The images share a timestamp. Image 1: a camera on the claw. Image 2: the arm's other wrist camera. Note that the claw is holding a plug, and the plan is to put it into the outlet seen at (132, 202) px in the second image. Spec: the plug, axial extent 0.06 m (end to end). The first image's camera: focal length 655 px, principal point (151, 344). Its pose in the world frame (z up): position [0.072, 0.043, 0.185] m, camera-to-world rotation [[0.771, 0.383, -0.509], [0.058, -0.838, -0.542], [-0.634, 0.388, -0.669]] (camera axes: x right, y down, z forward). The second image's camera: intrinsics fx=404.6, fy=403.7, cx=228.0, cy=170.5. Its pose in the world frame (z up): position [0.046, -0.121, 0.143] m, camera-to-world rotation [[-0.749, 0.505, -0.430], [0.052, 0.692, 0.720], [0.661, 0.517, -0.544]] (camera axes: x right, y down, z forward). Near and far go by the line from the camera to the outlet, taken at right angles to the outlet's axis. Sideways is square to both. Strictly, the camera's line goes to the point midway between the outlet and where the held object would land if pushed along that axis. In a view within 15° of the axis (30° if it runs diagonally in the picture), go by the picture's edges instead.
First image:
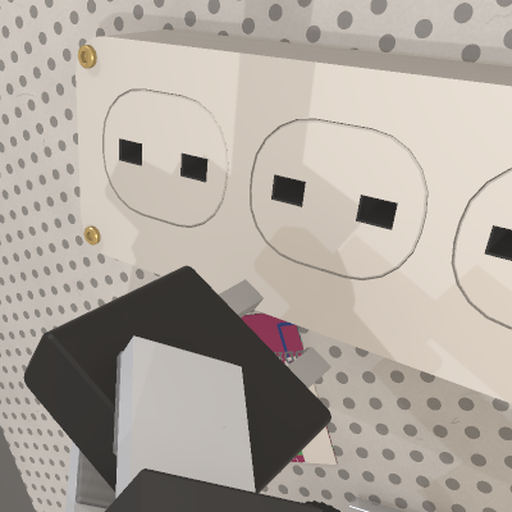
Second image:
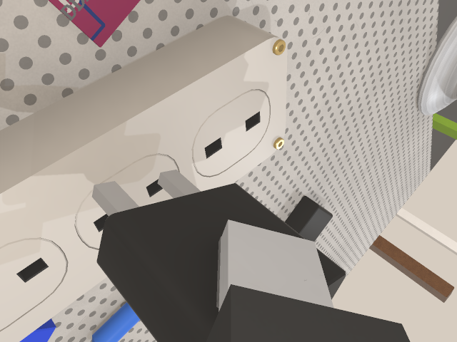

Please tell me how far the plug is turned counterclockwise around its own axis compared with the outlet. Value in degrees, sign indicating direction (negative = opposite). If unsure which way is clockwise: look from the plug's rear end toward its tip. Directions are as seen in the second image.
-29
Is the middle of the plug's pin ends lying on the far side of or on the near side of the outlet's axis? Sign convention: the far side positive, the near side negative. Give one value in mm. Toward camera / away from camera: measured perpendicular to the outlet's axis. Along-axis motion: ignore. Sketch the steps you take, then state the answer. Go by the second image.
The second image: tip at (136, 181), outlet at (132, 202)
The first image: tip at (284, 326), outlet at (330, 201)
Let g be the gap along the axis, d the offset away from the second image's camera, and s the offset to the right in the second image
s ≈ 5.7 mm
In the second image it looks -4.0 mm out along the axis: 0.77 g + 0.64 d - 0.02 s = -4.0
In the first image it looks 20.7 mm across the axis (down is positive): -0.91 d - 0.42 s = 20.7
Solving: g = 16.0 mm, d = -25.4 mm
So: -25.4
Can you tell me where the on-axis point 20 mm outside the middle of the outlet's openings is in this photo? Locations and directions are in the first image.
(287, 224)
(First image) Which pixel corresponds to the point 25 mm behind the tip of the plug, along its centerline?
(223, 369)
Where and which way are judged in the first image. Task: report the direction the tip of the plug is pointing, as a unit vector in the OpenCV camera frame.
[0.64, -0.37, 0.68]
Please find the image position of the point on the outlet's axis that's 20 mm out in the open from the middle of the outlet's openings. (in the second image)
(164, 235)
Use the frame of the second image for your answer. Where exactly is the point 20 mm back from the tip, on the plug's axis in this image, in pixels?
(176, 221)
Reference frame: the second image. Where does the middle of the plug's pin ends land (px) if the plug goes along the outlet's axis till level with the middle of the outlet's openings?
(109, 154)
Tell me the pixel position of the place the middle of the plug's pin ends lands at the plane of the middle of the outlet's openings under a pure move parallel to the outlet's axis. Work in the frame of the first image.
(316, 302)
